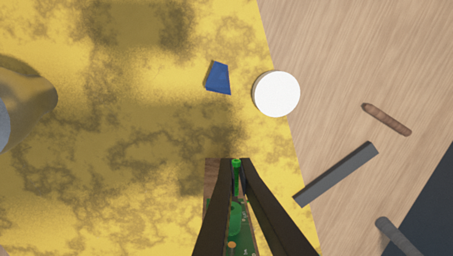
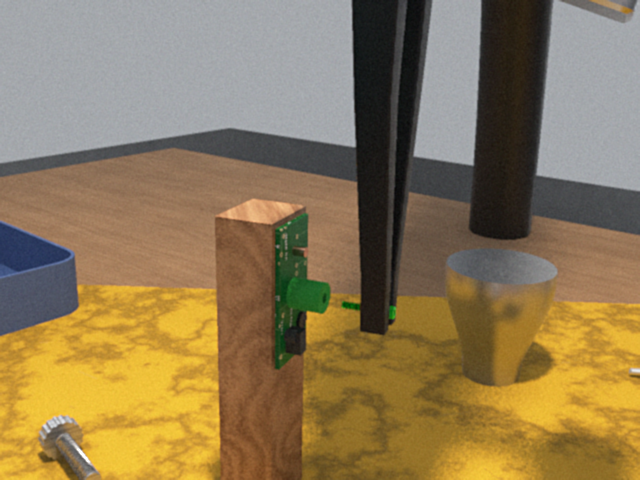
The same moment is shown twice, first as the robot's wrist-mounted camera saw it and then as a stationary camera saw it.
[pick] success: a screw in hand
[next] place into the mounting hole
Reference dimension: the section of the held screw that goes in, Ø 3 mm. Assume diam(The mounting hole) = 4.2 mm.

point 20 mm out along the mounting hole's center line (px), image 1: (232, 176)
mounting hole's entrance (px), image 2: (324, 298)

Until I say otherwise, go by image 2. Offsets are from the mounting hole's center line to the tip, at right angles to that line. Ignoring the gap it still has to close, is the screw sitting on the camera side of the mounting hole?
Yes

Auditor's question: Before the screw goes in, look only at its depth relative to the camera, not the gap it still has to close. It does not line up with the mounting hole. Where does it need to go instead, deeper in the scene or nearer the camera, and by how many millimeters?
Deeper in the scene, 2.3 mm
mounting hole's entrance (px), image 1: (230, 208)

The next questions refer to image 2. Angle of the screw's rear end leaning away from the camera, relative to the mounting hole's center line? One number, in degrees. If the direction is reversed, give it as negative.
2
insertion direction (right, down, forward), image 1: [-0.04, 0.95, 0.31]
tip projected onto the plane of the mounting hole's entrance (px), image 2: (321, 300)
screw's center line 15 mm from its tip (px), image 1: (236, 170)
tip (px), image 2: (342, 304)

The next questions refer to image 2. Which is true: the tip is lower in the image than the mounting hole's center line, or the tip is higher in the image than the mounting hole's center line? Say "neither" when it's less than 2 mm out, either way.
neither

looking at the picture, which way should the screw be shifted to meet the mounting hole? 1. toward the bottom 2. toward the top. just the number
2
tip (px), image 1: (236, 194)
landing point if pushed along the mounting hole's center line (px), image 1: (235, 207)
